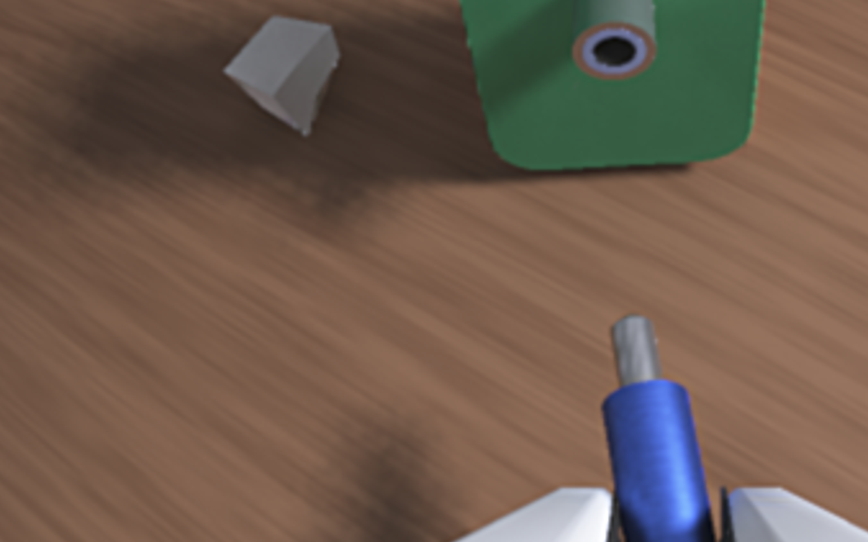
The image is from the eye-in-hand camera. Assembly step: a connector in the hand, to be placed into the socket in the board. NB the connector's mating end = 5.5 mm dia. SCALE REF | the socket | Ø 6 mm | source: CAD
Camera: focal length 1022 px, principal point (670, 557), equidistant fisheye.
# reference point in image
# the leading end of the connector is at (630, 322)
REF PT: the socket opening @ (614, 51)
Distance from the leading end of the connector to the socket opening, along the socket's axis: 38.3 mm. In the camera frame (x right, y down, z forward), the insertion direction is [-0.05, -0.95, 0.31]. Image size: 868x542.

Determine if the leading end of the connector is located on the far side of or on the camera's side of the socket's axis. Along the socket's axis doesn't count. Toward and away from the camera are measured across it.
far side

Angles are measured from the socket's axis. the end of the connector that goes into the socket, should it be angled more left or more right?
right

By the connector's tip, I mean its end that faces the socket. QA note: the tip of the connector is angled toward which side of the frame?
Left

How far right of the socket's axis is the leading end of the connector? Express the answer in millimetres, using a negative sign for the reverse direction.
+0.7

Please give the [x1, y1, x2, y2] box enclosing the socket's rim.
[592, 35, 636, 66]

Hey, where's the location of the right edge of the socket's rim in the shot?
(636, 50)

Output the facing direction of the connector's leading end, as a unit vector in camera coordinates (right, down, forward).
[-0.17, -0.94, 0.30]

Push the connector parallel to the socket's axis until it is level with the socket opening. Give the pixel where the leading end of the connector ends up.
(621, 98)

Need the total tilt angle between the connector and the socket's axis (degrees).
7
